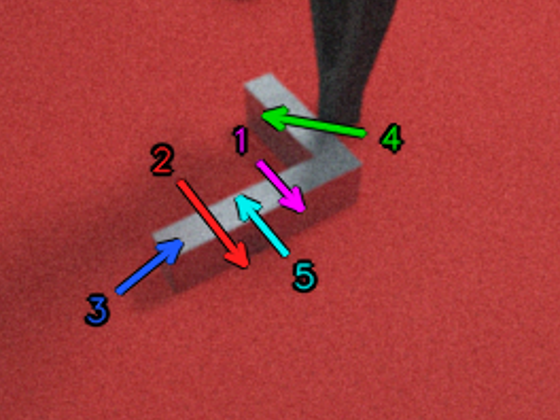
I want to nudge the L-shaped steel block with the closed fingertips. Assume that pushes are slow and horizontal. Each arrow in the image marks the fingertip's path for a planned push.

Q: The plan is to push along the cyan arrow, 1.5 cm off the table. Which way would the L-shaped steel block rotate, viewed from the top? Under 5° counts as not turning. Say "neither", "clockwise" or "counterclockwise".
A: clockwise
